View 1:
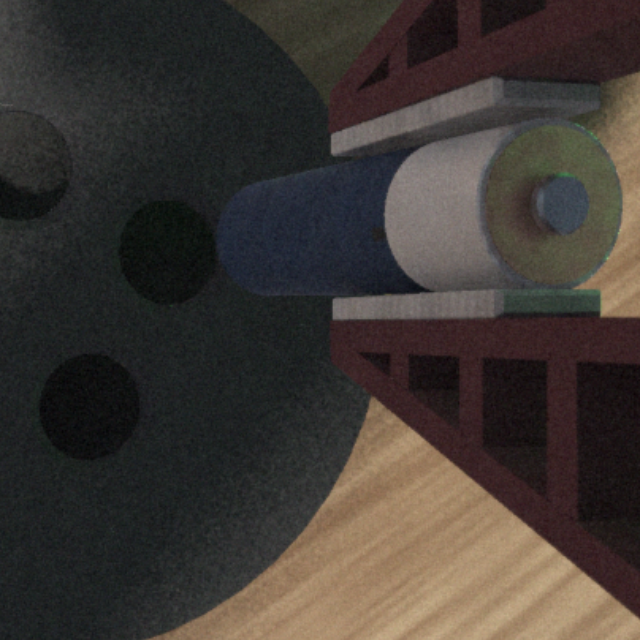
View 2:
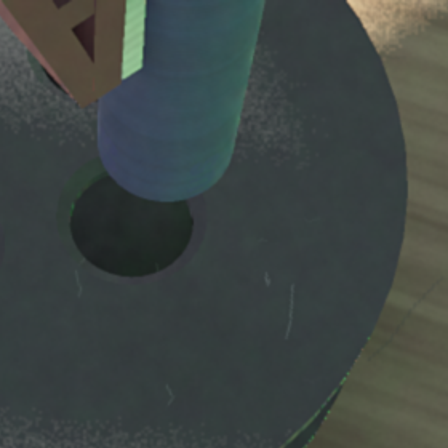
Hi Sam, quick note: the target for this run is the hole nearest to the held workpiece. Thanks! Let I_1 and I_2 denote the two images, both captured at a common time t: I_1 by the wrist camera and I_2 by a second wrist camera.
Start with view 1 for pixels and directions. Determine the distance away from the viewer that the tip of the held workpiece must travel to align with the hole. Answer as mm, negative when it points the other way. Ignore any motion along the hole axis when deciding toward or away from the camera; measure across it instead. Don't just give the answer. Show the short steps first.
View 1: leading end at (267, 238), hole at (172, 251)
View 2: leading end at (165, 142), hole at (131, 215)
Let g be the gap along the axis, d the offset away from view 1's camera, and s the offset downward in view 1
s ≈ 0.3 mm
In view 1 it looks 11.9 mm out along the axis: 0.36 g + 0.93 d = 11.9
In view 2 it looks 7.8 mm out along the axis: 0.48 g - 0.56 d - 0.68 s = 7.8
Solving: g = 21.8 mm, d = 4.4 mm
So: -4.4

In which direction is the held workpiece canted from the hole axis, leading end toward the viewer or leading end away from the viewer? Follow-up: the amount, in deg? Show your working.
If it were straight, the held workpiece would be seen about 26° from end-on
It's seen about 27° from end-on
Its rear end leans 27 - 26 = 1° away from the viewer, so its leading end points toward the viewer
So: toward, 1 degree

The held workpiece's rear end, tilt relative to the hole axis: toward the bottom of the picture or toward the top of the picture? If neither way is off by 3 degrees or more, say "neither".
neither
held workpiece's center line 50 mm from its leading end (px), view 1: (554, 204)
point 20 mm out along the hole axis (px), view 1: (230, 242)
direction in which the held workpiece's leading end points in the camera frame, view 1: [-0.28, -0.03, 0.96]
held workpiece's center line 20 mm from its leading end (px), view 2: (177, 28)
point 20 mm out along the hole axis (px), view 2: (137, 126)
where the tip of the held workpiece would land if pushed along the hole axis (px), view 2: (155, 238)
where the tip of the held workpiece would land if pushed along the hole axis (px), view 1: (200, 249)
